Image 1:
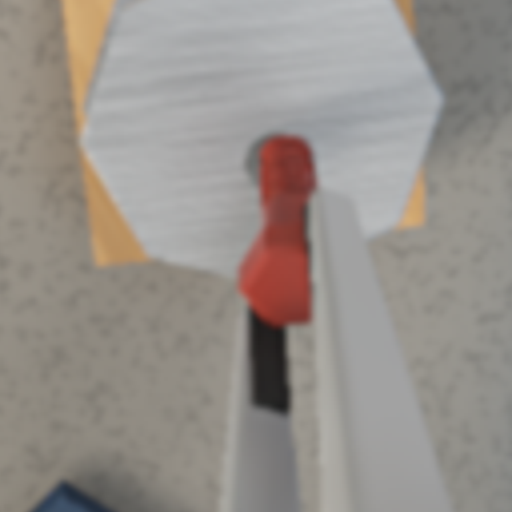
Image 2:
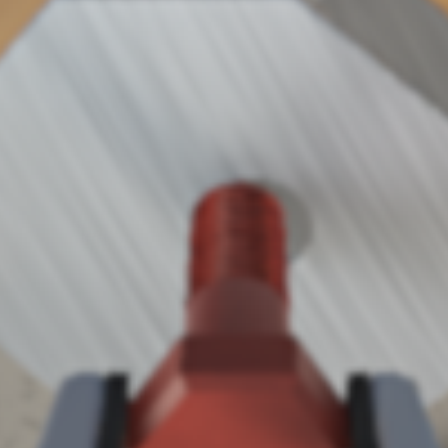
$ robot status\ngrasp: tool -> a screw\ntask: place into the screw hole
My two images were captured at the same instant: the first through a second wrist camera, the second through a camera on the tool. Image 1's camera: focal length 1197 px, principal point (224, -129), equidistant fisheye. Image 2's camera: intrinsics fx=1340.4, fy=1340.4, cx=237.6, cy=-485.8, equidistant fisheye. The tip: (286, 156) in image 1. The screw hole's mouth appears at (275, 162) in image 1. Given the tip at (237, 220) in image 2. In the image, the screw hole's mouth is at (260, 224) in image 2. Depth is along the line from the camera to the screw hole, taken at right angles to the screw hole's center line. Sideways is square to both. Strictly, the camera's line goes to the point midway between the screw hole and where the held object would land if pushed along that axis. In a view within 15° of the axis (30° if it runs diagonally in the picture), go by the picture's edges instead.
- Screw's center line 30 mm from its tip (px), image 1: (295, 254)
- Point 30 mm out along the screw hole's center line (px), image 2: (173, 387)
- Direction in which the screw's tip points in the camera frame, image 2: [0.00, 0.00, 1.00]
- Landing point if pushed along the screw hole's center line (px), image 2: (240, 214)
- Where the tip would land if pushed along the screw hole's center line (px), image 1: (285, 154)
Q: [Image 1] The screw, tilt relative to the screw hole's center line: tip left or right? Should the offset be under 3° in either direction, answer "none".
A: Right
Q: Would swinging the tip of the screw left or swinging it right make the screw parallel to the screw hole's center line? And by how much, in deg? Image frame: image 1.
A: Left, 11°
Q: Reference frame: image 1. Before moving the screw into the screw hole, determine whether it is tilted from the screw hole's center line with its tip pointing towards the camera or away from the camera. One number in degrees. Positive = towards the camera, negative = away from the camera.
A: 10
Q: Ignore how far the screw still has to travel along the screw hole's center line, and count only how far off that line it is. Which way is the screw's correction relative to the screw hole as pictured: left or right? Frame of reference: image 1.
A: Left
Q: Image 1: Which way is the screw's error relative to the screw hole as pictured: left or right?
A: Right
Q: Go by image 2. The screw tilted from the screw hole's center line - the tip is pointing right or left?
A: Left
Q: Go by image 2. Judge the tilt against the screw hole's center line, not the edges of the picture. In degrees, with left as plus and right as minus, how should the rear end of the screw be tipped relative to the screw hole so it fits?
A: +14°
